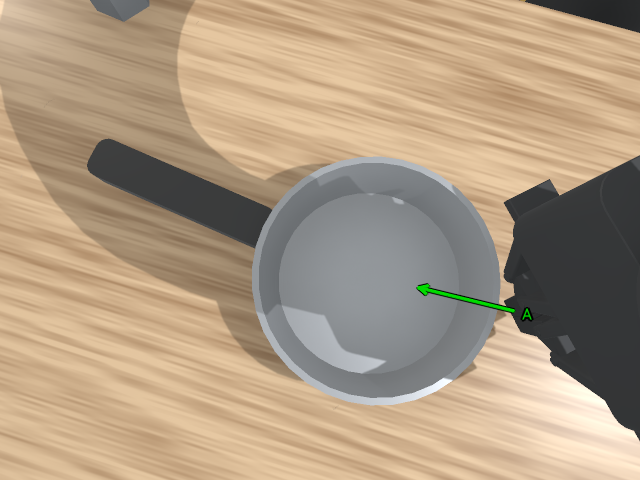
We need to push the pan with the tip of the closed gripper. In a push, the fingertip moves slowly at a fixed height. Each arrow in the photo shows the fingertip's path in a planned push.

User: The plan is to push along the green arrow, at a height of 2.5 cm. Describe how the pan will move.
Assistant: It slides along with almost no turn.
